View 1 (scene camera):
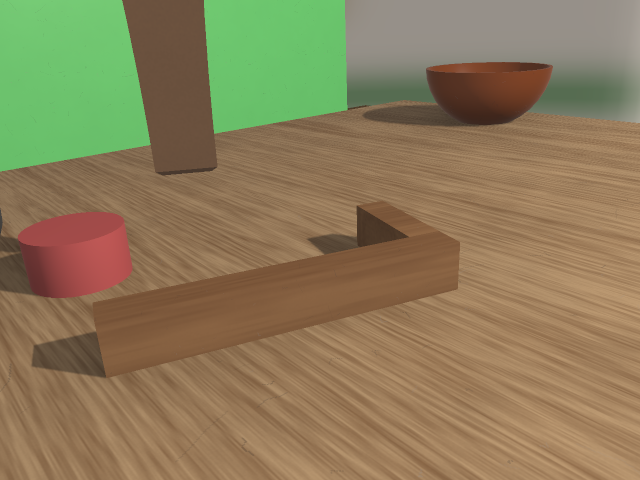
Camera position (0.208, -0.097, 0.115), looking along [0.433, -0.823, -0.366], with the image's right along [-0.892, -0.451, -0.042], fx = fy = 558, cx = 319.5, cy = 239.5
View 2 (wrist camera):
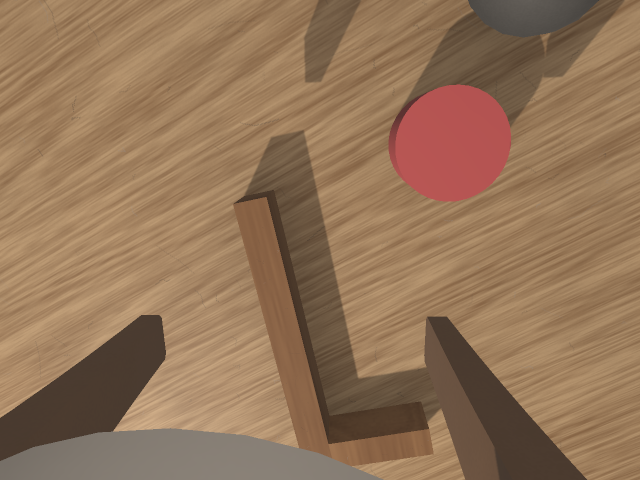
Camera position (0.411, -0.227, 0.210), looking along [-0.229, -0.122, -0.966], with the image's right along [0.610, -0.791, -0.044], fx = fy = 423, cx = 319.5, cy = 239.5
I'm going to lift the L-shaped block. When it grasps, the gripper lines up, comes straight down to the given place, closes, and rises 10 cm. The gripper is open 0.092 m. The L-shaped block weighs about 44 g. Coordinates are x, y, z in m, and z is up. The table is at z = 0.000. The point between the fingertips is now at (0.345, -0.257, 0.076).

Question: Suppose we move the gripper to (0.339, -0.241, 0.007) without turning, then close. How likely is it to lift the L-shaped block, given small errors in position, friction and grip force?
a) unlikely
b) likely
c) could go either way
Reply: b
